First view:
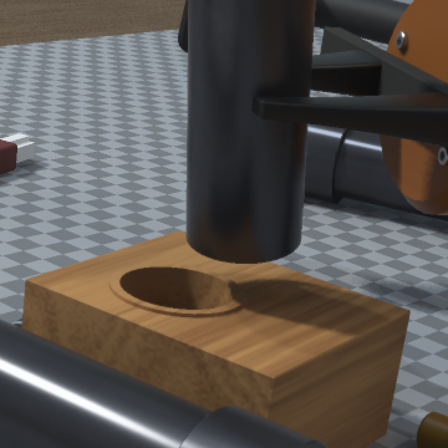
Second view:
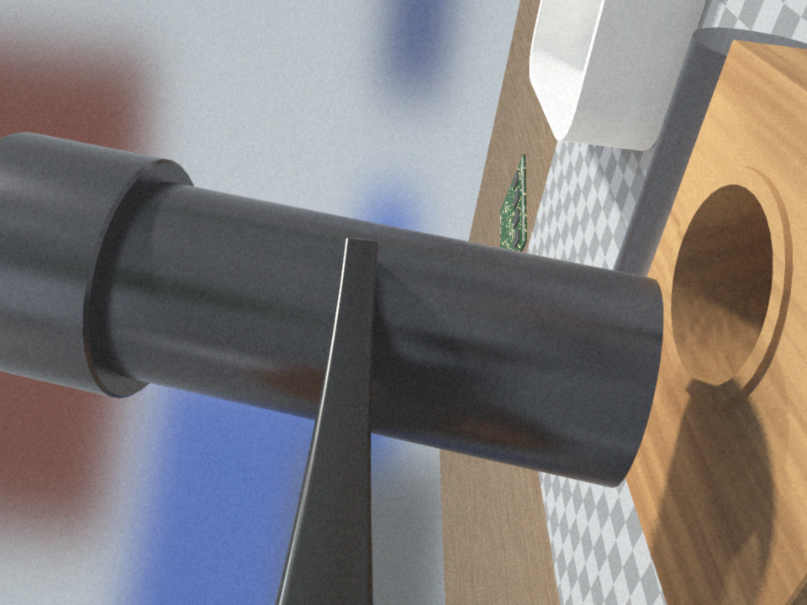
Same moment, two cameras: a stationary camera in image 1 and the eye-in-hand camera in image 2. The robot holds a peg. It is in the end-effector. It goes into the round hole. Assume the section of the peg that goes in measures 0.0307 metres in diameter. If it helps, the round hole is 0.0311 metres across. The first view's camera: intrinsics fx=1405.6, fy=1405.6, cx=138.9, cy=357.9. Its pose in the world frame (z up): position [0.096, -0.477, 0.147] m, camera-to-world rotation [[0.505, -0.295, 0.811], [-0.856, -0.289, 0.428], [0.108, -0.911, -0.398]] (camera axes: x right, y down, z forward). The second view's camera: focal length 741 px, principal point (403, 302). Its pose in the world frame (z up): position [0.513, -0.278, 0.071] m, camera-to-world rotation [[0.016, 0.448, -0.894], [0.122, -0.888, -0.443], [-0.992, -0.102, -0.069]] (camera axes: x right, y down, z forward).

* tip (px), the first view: (243, 236)
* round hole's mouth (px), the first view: (177, 287)
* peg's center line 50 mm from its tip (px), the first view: (249, 55)
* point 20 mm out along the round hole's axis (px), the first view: (186, 216)
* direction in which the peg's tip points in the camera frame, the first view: [0.01, 0.84, 0.54]
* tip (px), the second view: (628, 381)
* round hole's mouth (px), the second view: (715, 285)
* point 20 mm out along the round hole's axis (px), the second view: (588, 271)
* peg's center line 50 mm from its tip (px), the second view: (297, 310)
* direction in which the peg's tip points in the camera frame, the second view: [0.97, 0.20, -0.09]
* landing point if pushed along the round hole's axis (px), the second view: (725, 391)
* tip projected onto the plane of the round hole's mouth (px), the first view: (236, 286)

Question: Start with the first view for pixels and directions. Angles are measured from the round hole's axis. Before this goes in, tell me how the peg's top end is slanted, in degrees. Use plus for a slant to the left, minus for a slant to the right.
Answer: +5.8°

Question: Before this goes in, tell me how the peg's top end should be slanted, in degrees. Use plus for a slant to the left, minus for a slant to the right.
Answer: -5.8°

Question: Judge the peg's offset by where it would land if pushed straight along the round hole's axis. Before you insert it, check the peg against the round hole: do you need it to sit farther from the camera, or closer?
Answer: Closer

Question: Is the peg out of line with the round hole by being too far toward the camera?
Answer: No

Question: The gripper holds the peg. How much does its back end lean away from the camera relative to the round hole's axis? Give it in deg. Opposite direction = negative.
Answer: -9.5

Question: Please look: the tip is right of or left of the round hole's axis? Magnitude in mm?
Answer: right, 15.5 mm

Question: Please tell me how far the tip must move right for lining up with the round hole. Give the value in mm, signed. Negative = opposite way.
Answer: -15.5

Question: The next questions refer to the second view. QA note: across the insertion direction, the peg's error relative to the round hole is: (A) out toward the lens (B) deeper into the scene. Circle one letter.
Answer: A

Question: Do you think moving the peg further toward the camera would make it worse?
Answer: Yes
